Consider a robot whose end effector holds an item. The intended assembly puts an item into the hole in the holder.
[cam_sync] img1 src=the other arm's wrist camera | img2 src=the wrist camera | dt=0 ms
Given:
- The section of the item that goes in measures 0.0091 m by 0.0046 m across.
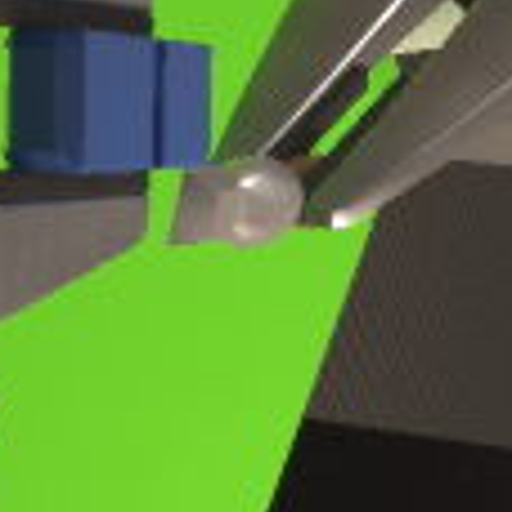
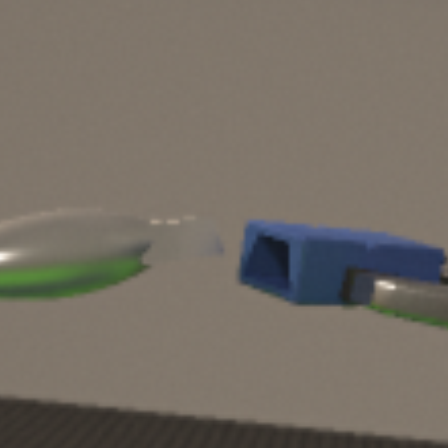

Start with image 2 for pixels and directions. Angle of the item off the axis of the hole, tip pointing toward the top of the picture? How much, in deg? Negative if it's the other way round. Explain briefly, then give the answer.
Tip at [204, 235]
20 mm back along its center line: [56, 254]
If it were straight, that would be at [58, 223]
The difference has a component of 31.4 px toward the bottom of the picture
At about 8.6 px/mm, that's 31.4 / 8.6 = 3.7 mm
Its rear end leans asin(3.7 / 20) = 11° that way, so its tip points toward the top of the picture
Answer: 11

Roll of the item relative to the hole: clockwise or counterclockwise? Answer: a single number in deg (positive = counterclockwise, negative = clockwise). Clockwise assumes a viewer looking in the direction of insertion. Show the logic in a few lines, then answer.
Across its tip, its midline runs from [202, 217] to [206, 253]
Matched to the hole, that would run from [204, 217] to [204, 253]
So it's rolled about 11° counterclockwise
Answer: 11

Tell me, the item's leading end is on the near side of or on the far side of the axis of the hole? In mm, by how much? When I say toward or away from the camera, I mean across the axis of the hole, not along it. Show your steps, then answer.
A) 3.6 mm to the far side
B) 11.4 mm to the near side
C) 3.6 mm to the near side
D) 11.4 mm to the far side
Image 2: tip at [204, 235], hole at [269, 260]
Image 1: tip at [194, 212], hole at [178, 104]
Let g be the gap along the axis, d the offset away from image 2's camera, and s the offset downward in image 2
s ≈ -2.5 mm
In image 2 it looks 8.4 mm out along the axis: 0.82 g + 0.58 d + 0.01 s = 8.4
In image 1 it looks 11.6 mm across the axis (down is positive): 0.99 d - 0.14 s = 11.6
Solving: g = 2.2 mm, d = 11.4 mm
Answer: D
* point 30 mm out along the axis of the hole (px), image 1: [306, 109]
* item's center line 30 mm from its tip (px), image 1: [276, 197]
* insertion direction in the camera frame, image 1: [-0.26, 0.04, -0.96]
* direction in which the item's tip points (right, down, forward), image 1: [-0.08, 0.04, -1.00]
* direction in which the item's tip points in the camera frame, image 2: [0.80, -0.17, 0.58]
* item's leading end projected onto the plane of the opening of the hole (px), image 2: [219, 236]
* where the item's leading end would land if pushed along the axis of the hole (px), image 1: [183, 213]
